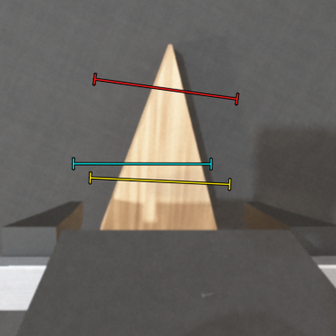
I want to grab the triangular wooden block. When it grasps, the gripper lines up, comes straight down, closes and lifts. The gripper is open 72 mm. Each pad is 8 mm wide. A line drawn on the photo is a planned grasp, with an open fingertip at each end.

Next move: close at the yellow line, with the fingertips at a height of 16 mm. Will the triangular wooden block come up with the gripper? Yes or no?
Yes
